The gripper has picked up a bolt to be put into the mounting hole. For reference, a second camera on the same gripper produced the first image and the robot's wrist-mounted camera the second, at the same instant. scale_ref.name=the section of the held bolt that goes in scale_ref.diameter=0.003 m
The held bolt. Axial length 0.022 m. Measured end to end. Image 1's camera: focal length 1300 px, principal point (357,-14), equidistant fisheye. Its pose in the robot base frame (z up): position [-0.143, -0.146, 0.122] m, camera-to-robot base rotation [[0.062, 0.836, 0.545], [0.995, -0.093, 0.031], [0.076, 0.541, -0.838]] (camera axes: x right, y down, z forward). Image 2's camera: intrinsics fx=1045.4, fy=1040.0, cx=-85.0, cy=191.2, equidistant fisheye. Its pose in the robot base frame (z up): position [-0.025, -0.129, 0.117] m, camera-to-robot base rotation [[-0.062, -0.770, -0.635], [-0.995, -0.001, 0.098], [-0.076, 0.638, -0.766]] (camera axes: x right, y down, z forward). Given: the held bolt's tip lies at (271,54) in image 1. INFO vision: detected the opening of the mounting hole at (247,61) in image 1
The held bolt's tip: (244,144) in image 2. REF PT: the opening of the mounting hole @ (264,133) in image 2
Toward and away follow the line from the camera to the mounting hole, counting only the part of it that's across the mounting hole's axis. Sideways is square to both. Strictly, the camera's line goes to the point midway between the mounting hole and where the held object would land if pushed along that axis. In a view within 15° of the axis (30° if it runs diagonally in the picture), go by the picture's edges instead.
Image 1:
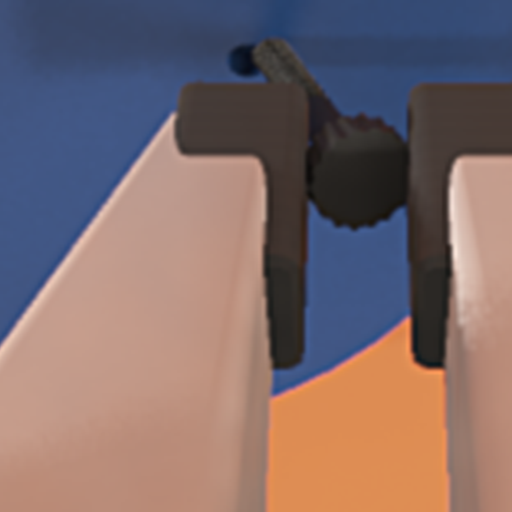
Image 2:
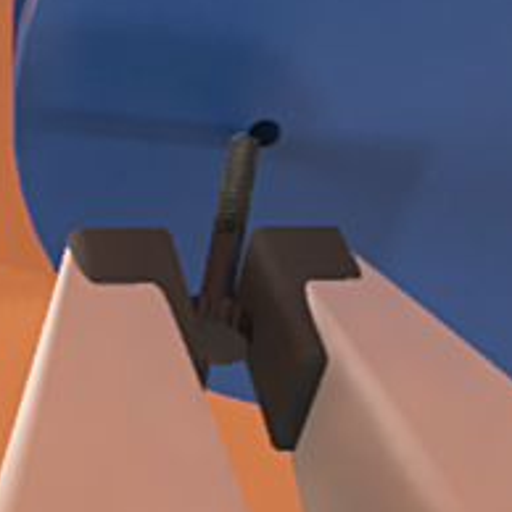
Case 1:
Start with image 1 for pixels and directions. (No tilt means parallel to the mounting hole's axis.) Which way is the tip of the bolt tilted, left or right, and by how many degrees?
Left, 14 degrees
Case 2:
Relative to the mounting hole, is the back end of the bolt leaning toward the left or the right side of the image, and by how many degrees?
Toward the right side, 14 degrees
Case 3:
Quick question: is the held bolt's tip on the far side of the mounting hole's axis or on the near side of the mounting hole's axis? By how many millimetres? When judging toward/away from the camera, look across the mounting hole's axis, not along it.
near side, 1.0 mm
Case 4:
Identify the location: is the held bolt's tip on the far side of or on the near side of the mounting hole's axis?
near side
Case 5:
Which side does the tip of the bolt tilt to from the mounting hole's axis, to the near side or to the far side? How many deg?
far side, 13°
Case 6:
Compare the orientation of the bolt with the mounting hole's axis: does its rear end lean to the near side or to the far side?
near side
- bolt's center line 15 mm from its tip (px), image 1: (330,134)
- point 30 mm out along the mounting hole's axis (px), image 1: (253,350)
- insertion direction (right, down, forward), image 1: [-0.08, -0.54, 0.84]
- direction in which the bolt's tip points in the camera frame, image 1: [-0.32, -0.31, 0.89]
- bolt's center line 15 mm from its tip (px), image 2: (220,273)
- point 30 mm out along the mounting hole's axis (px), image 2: (333,379)
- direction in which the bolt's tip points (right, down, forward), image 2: [0.32, -0.76, 0.57]
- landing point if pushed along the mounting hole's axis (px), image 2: (243,140)
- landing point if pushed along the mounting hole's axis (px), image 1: (271,49)
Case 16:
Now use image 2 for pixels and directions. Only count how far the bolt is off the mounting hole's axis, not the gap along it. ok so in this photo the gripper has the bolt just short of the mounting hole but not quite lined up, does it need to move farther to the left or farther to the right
farther to the right
